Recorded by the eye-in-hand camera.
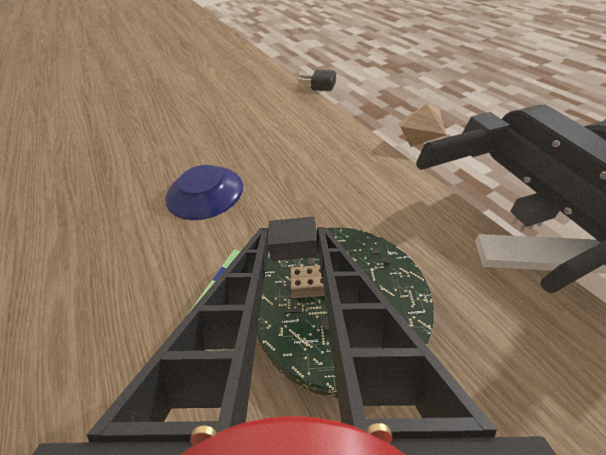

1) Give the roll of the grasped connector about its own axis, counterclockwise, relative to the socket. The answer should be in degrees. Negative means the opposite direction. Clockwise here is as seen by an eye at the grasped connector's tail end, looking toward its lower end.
-1.8
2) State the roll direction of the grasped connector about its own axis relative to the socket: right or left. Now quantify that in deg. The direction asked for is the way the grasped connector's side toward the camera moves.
1.8° left
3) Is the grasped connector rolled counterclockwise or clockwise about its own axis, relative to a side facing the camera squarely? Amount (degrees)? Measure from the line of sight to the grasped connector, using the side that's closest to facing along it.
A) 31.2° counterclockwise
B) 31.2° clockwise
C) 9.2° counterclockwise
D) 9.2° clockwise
D
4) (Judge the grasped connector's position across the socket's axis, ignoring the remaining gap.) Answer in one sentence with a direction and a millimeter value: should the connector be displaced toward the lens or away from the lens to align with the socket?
It should be displaced 4.7 mm away from the lens.
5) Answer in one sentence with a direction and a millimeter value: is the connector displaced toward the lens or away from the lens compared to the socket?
It is displaced 4.7 mm toward the lens.
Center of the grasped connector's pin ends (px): (297, 257)
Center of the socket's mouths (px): (309, 276)
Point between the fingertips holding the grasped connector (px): (293, 235)
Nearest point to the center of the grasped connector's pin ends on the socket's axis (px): (307, 250)
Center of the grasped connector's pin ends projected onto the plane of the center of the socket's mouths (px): (300, 283)
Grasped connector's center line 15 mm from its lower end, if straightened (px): (295, 241)
